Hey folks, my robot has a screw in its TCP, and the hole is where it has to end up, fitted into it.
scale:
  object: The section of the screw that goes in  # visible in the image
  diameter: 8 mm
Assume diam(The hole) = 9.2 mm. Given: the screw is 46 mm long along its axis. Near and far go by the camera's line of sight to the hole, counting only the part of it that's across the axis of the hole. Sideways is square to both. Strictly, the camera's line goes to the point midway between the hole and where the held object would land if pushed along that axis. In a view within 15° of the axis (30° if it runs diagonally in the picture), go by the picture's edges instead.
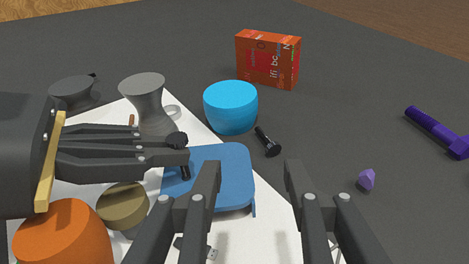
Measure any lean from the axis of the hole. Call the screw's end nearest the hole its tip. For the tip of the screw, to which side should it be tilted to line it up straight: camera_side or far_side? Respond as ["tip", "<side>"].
["tip", "far_side"]

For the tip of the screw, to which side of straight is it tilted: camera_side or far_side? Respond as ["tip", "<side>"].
["tip", "camera_side"]
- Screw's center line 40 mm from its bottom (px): [177, 142]
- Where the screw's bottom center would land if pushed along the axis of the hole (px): [187, 176]
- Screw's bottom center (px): [186, 175]
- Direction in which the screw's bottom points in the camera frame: [0.07, 0.82, 0.56]

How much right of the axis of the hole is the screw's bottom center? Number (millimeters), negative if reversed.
0.9
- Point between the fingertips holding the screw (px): [185, 150]
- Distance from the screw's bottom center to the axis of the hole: 1.1 mm
